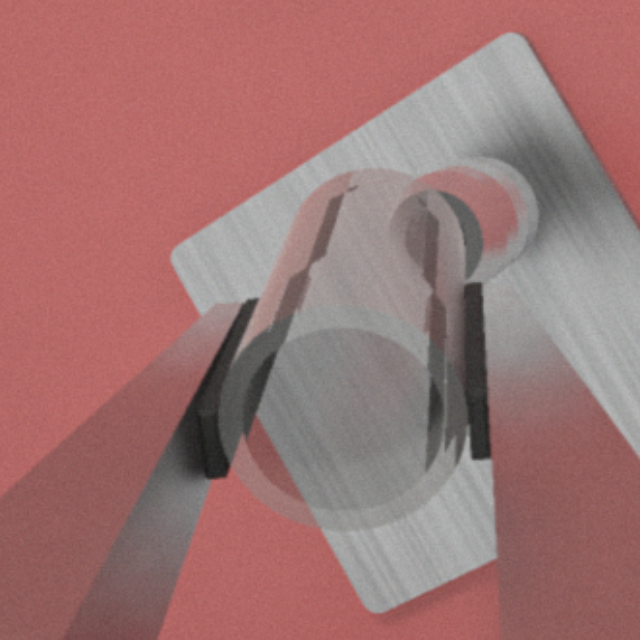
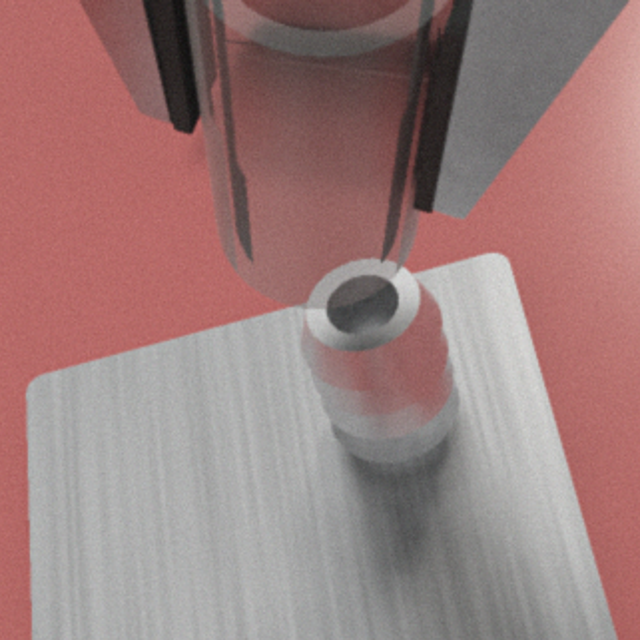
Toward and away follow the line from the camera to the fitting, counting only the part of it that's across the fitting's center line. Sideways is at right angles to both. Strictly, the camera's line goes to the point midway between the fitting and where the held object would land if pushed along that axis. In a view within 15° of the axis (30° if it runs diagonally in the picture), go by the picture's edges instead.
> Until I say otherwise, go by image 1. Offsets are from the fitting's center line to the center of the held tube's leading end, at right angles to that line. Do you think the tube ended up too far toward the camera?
No

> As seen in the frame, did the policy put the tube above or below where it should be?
Above

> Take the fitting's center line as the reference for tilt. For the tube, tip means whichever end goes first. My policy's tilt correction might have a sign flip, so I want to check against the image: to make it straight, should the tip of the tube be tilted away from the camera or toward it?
The tip should be tilted toward the camera.

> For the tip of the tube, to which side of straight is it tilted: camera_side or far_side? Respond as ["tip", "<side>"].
["tip", "far_side"]

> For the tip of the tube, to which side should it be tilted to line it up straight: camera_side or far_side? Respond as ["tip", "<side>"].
["tip", "camera_side"]

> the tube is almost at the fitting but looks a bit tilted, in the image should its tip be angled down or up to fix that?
its tip should be angled down.
